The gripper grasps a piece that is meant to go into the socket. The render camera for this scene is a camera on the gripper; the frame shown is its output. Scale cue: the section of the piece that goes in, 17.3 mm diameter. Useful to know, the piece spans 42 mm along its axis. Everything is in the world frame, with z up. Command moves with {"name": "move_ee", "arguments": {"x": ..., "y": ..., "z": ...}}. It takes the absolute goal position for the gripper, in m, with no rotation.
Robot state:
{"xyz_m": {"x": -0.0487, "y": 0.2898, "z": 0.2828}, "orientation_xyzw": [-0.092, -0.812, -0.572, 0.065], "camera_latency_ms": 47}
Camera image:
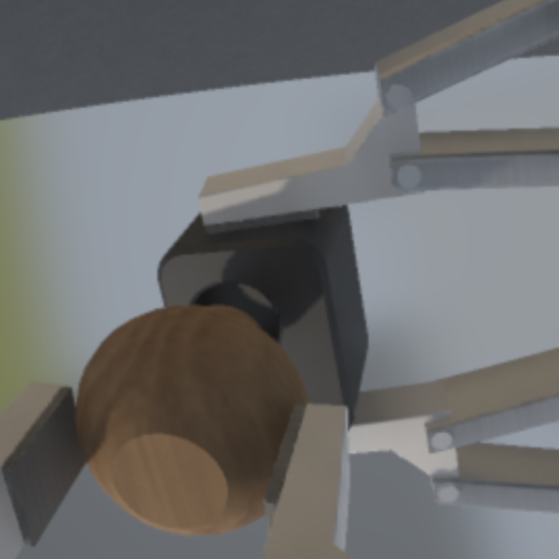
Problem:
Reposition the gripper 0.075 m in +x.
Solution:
{"name": "move_ee", "arguments": {"x": 0.0263, "y": 0.2898, "z": 0.2828}}
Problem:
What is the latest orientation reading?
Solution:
[-0.092, -0.812, -0.572, 0.065]
